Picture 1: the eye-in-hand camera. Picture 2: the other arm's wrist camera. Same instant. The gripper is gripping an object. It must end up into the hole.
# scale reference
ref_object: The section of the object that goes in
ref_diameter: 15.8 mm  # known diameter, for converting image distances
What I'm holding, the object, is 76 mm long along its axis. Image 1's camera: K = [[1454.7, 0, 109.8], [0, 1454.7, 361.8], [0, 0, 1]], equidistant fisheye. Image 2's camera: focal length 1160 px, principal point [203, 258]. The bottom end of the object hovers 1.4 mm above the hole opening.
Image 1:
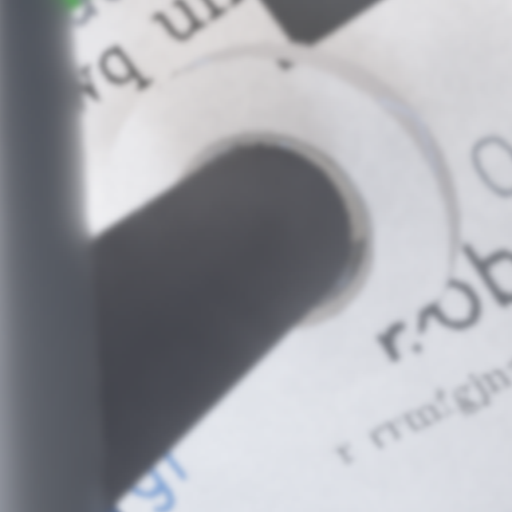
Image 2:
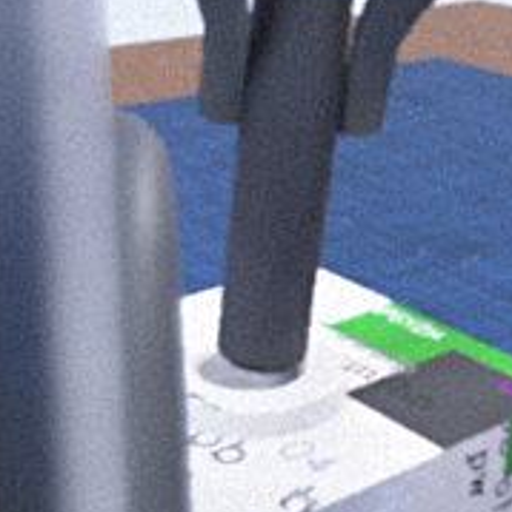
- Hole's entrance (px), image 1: [270, 233]
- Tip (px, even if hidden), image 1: [276, 222]
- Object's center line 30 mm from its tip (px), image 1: [130, 339]
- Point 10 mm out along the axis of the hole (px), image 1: [235, 279]
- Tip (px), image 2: [260, 359]
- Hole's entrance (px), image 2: [248, 364]
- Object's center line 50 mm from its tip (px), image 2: [294, 69]
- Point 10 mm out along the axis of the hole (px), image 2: [249, 311]
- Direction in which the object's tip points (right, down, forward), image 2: [-0.09, 0.95, 0.31]
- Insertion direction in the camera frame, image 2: [0.01, 0.93, 0.37]
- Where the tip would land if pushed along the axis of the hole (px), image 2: [260, 366]
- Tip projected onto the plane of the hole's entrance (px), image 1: [281, 216]
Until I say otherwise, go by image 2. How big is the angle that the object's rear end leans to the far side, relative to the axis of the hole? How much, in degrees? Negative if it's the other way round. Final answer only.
4
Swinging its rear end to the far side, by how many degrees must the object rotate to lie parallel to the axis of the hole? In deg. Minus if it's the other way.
-4
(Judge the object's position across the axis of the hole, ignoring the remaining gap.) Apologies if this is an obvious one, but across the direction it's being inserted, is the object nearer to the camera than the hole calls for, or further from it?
nearer
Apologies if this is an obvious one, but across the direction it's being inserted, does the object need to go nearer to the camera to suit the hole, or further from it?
further
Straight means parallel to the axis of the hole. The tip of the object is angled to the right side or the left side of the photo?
It is angled to the left side.
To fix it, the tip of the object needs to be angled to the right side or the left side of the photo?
It needs to be angled to the right side.
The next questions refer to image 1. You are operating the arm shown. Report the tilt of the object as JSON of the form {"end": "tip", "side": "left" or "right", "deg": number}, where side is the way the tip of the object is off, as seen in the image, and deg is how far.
{"end": "tip", "side": "right", "deg": 4}
